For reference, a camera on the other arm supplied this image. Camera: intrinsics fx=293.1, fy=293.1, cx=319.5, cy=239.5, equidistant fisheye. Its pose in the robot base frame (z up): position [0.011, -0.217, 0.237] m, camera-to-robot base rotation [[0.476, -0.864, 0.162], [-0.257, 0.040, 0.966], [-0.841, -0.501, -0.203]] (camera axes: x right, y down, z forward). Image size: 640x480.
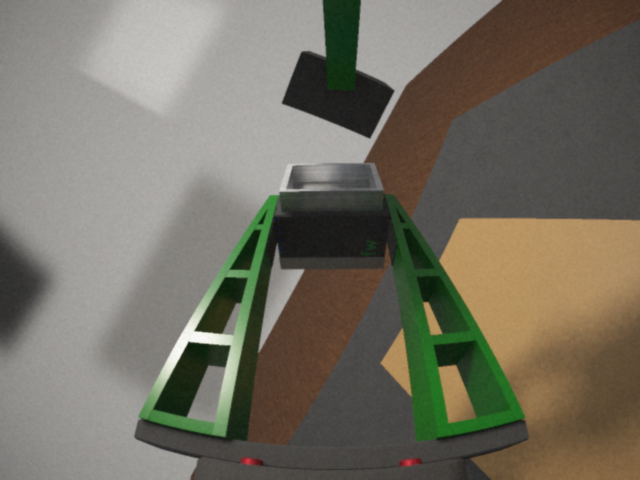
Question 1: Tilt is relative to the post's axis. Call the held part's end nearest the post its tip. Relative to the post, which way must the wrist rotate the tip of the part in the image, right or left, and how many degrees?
Right, 23 degrees
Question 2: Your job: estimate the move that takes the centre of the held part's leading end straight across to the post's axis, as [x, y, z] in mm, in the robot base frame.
[-22.7, -26.0, -5.2]
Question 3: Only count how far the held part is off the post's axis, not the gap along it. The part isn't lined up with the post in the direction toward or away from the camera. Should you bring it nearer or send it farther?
Nearer
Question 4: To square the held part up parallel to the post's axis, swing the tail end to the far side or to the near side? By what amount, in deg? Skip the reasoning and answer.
far side, 1 deg
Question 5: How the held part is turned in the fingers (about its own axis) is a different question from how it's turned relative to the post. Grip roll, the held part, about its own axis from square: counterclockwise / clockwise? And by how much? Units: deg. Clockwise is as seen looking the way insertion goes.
0 deg
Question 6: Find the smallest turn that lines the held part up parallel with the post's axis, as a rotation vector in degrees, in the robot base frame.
[-16, -17, -2]
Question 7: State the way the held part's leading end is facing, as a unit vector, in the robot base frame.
[-0.70, 0.69, -0.17]
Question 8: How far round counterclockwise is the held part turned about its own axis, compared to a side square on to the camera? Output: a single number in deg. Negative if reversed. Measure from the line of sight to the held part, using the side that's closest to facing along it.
+3
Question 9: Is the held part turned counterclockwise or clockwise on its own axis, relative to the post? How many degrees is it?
clockwise, 2 deg
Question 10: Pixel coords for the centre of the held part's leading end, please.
(327, 113)
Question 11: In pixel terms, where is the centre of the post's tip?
(331, 175)
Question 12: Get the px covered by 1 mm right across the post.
2.3
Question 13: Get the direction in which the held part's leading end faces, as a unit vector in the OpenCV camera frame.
[-0.37, 0.72, 0.59]
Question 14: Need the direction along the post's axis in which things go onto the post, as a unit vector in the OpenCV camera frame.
[0.03, 0.79, 0.61]
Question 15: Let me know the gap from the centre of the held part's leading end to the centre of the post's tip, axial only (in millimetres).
19.4 mm
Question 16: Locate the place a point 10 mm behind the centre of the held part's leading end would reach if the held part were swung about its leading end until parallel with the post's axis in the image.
(327, 94)
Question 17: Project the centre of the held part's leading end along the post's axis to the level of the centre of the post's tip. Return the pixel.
(328, 148)
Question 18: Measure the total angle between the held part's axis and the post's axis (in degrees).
23 deg
